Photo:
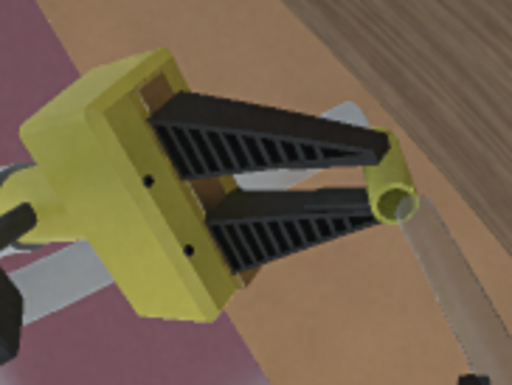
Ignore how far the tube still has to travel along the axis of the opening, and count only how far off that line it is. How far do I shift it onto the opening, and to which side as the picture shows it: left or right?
4.4 mm to the left
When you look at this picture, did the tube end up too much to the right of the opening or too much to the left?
right
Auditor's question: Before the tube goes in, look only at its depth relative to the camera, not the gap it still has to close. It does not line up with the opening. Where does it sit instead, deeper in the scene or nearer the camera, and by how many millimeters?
Nearer the camera, 8.7 mm
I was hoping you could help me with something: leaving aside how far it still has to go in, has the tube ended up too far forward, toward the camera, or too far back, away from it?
forward
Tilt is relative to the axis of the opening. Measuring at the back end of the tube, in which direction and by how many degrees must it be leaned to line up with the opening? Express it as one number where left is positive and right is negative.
+7°
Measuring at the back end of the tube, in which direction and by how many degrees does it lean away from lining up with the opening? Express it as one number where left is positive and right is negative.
-7°
